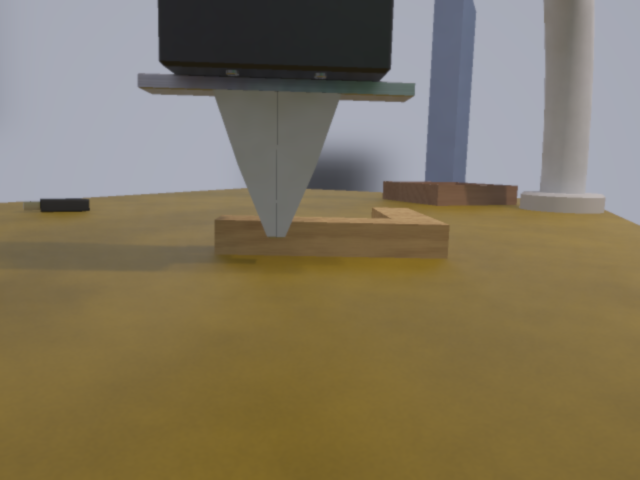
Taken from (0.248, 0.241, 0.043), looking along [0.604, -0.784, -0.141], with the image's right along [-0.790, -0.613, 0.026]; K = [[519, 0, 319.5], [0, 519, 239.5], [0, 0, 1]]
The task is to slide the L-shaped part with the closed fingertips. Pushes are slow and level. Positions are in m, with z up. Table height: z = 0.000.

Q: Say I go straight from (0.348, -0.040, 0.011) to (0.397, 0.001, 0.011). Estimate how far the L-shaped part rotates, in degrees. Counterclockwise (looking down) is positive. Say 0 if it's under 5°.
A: 0

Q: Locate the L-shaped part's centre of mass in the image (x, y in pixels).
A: (361, 231)
